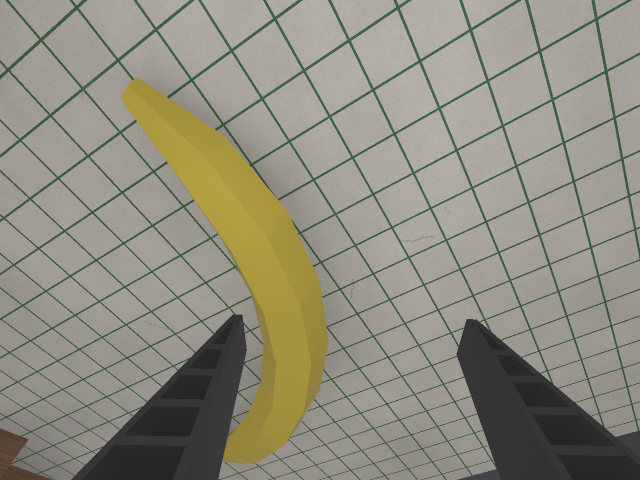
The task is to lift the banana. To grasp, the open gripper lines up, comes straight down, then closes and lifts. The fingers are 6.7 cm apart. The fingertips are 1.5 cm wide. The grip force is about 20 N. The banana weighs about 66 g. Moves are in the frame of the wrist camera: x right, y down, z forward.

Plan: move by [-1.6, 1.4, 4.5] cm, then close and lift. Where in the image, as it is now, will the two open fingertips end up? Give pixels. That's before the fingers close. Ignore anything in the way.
[229, 338] and [383, 341]

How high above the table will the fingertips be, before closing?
0.3 cm

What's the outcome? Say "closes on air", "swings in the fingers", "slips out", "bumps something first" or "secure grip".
secure grip
